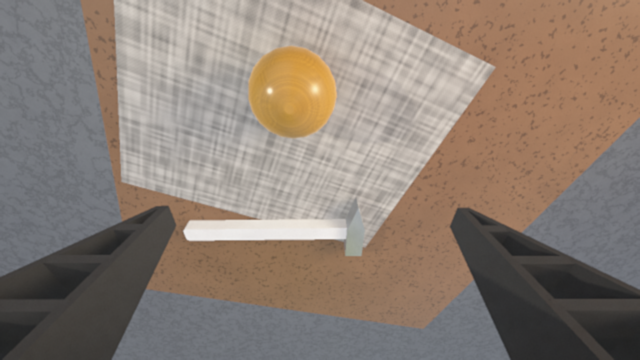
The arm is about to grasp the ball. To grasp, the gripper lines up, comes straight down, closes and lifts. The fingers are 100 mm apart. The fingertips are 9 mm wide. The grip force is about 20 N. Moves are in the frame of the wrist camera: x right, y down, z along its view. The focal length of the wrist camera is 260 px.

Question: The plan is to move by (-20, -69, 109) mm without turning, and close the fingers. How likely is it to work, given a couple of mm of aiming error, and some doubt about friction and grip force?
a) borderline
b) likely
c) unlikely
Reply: a

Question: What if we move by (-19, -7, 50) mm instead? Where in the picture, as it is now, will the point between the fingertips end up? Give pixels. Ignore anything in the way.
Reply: (282, 191)

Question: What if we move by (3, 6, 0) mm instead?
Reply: (323, 231)
